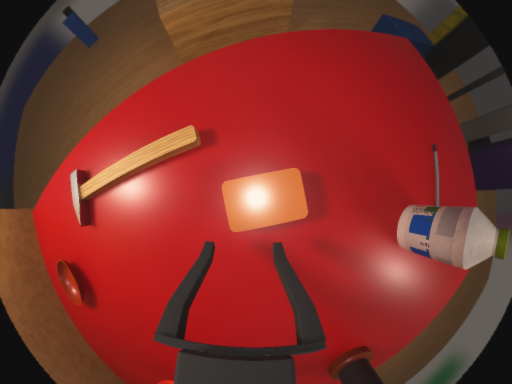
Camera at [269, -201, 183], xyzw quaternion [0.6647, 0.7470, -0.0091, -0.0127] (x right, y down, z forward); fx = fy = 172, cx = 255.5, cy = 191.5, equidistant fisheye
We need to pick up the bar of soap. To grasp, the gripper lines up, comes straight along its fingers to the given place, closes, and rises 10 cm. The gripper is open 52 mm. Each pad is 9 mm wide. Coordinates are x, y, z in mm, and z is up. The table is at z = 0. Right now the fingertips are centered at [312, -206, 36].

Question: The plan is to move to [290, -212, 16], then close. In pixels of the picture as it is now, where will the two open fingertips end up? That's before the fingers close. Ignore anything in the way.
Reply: [215, 217] and [267, 217]

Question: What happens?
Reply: A finger hits the bar of soap on the way in.
